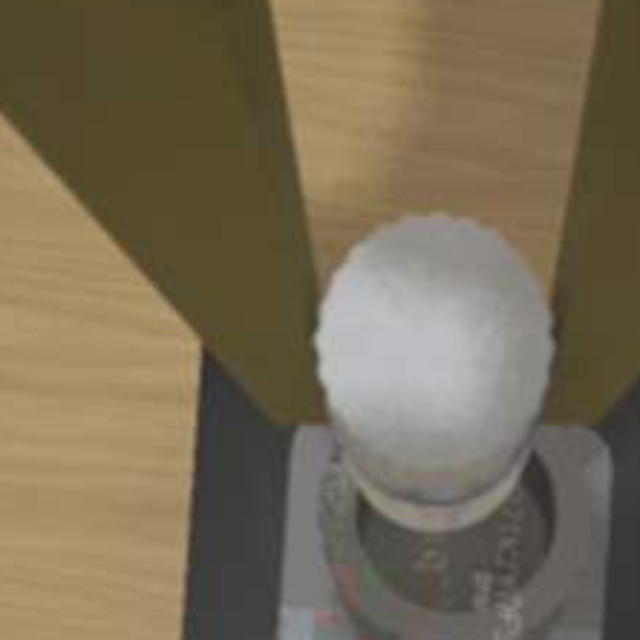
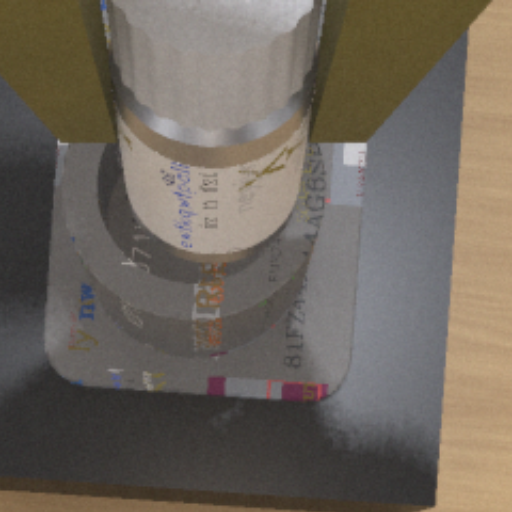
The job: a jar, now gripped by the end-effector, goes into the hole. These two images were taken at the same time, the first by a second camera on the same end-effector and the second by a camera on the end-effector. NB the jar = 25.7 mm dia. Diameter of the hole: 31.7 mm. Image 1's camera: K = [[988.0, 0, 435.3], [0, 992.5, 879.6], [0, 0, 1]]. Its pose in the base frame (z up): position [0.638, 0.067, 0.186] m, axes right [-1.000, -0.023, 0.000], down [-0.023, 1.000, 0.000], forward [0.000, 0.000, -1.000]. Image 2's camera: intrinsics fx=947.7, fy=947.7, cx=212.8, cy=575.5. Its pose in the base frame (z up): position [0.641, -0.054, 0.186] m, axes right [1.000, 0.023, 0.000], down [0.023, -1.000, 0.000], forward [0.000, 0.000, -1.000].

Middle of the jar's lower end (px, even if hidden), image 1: (436, 442)
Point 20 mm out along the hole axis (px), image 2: (190, 129)
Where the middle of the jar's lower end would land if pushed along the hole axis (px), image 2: (212, 221)
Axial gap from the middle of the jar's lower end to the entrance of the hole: 11.7 mm
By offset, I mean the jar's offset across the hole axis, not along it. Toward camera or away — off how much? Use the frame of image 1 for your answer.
5.6 mm away from the camera.
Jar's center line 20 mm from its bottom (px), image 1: (435, 405)
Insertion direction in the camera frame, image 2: [0.00, 0.00, 1.00]
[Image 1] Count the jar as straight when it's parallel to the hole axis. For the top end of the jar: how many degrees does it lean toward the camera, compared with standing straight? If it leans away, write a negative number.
+11°
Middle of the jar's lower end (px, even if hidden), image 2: (212, 192)
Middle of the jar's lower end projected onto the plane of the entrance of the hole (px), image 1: (436, 475)
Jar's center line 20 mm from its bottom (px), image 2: (213, 101)
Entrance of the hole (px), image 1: (456, 512)
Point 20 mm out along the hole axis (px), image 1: (459, 458)
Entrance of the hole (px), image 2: (193, 186)
